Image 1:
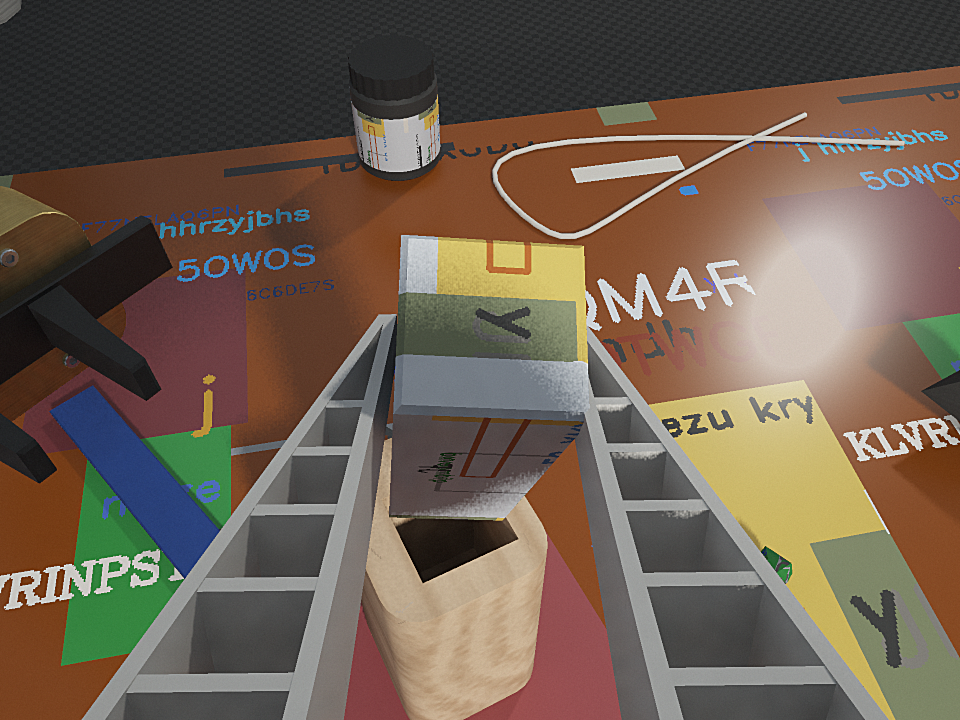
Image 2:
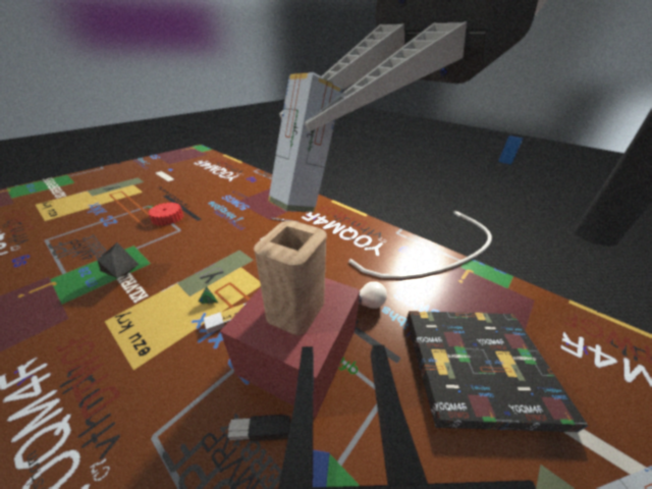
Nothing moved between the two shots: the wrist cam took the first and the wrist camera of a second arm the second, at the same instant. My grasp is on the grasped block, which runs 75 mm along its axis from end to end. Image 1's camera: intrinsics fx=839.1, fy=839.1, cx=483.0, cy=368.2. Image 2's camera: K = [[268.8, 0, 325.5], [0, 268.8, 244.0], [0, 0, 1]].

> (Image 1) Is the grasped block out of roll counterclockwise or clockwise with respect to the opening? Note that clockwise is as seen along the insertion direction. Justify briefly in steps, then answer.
Across its tip, its midline runs from (395, 462) to (497, 465)
Matched to the opening, that would run from (400, 484) to (492, 443)
So it's rolled about 26° clockwise
Final answer: clockwise
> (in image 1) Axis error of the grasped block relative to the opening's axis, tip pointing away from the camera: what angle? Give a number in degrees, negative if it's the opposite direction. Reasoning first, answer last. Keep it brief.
Tip at (447, 463)
50 mm back along its center line: (472, 388)
If it were straight, that would be at (435, 282)
The difference has a component of 91.3 px toward the camera
At about 5.07 px/mm, that's 91.3 / 5.07 = 18.0 mm
Its upper end leans asin(18.0 / 50) = 21° that way, so its tip points away from the camera
Final answer: +21
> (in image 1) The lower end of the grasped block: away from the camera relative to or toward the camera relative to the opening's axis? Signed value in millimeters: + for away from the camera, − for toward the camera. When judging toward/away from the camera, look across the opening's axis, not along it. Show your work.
Image 1: tip at (447, 463), opening at (448, 518)
Image 2: tip at (291, 207), opening at (292, 237)
Let g be the gap along the axis, d the offset away from image 1's camera, and s the offset to the right in image 1
s ≈ 0.4 mm
In image 1 it looks 10.6 mm out along the axis: 0.49 g + 0.87 d = 10.6
In image 2 it looks 19.7 mm out along the axis: 0.82 g - 0.33 d + 0.47 s = 19.7
Solving: g = 23.4 mm, d = -1.0 mm
Final answer: -1.0
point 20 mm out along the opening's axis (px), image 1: (445, 469)
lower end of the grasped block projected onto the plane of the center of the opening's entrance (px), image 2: (293, 236)
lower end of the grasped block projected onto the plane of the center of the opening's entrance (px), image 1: (450, 522)
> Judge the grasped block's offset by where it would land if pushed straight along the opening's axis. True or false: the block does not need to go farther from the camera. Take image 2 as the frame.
True
